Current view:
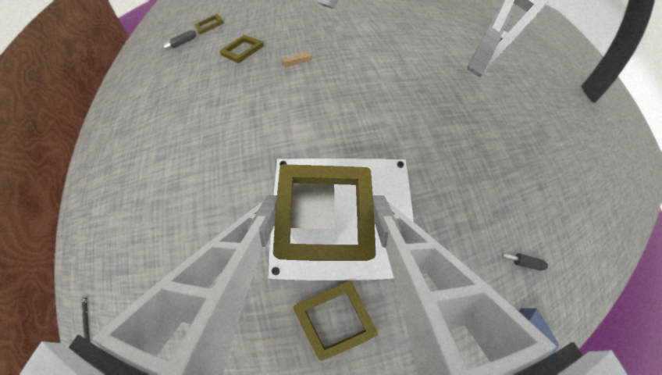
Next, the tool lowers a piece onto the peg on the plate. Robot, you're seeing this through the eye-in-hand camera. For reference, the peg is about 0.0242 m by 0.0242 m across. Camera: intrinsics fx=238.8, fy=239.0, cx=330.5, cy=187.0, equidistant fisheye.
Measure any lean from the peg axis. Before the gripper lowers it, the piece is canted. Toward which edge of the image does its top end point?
Right
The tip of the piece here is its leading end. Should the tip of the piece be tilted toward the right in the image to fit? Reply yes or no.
yes
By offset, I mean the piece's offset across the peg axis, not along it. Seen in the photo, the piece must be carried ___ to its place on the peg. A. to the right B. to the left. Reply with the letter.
B
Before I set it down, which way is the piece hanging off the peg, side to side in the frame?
Right
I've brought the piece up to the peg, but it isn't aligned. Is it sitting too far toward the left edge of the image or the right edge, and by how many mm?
The right edge, 6 mm
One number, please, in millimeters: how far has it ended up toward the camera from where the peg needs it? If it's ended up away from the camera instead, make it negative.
+8 mm
